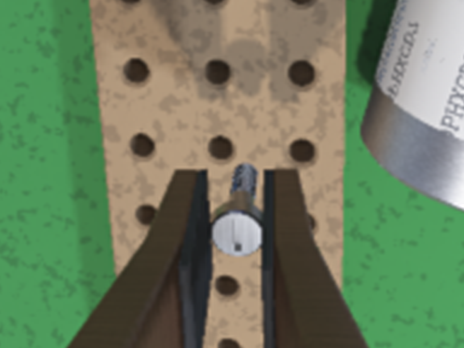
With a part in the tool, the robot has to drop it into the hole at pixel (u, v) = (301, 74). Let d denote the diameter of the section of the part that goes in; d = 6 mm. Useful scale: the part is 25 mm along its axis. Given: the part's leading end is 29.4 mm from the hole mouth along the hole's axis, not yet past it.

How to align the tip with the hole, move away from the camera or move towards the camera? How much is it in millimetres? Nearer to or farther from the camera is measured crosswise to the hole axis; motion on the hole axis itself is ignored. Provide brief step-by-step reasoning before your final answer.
Tip at (245, 173), hole at (301, 74)
Gap along the axis ≈ 29.4 mm
Pushed straight in, it lands at (258, 121)
Its miss has a component of 54.8 px away from the camera
Scale that way ≈ 3.45 px/mm
Offset = 54.8 / 3.45 = 15.9 mm
Answer: 15.9 mm towards

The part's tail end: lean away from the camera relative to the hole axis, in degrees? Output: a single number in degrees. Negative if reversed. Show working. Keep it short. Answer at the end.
If it were straight, the part would be seen about 29° from end-on
It's seen about 31° from end-on
Its tail end leans 31 - 29 = 2° away from the camera, so its tip points towards the camera
Answer: +2

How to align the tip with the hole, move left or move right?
right

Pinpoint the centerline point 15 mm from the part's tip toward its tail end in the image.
(240, 208)

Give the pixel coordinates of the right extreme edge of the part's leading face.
(257, 175)

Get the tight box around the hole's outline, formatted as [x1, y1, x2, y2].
[287, 61, 315, 87]

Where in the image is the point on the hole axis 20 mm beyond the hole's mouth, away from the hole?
(296, 104)

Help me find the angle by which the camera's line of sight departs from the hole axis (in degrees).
21

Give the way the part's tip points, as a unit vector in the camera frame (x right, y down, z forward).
[0.12, -0.35, 0.93]

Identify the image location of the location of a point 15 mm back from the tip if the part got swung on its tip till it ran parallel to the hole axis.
(237, 205)
